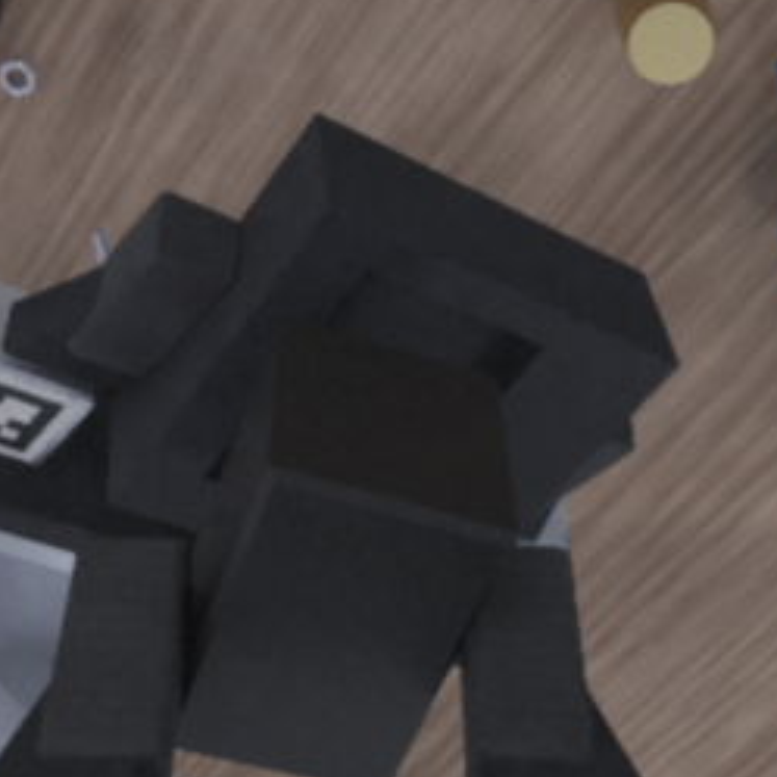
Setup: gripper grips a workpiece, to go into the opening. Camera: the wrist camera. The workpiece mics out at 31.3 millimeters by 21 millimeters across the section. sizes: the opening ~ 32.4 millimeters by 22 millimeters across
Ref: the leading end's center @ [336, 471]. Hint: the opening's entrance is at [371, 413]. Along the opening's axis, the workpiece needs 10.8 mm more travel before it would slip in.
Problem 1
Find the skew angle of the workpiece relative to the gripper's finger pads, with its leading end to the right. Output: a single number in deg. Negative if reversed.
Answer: 0
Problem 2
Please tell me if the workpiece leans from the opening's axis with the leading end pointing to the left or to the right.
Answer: Right
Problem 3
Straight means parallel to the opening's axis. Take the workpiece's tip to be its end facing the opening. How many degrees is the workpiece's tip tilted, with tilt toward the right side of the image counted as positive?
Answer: 5°
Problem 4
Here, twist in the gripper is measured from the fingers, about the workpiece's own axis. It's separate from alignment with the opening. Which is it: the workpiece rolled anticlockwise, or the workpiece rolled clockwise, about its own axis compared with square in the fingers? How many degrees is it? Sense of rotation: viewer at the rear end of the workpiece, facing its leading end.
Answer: 17° clockwise
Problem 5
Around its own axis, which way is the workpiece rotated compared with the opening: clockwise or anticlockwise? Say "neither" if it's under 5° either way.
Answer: Anticlockwise
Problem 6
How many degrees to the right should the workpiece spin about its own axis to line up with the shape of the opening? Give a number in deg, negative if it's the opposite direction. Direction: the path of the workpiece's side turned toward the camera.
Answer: +13
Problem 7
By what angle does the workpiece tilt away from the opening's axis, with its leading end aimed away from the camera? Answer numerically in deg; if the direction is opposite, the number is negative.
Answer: +11
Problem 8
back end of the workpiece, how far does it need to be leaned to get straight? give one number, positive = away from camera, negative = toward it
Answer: +11°
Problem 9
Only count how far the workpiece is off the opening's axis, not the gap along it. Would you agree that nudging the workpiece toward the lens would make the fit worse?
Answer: Yes
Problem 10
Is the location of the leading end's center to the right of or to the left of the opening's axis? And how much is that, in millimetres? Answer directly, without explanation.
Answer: 4.3 mm left
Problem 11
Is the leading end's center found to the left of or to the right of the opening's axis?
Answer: Left
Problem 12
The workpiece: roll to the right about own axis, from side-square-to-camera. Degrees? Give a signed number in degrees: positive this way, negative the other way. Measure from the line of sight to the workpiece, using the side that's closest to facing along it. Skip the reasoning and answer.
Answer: +18
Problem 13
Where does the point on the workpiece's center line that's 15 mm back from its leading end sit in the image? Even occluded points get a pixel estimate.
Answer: [333, 572]
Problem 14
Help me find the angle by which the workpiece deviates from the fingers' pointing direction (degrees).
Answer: 12
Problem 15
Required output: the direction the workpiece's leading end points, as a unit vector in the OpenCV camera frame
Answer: [-0.06, -0.50, 0.86]
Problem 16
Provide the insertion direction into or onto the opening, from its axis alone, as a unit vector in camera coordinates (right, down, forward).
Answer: [-0.15, -0.65, 0.75]
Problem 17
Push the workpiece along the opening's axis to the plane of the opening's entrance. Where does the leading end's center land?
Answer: [327, 394]
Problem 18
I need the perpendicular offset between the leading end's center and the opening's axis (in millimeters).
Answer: 5.5
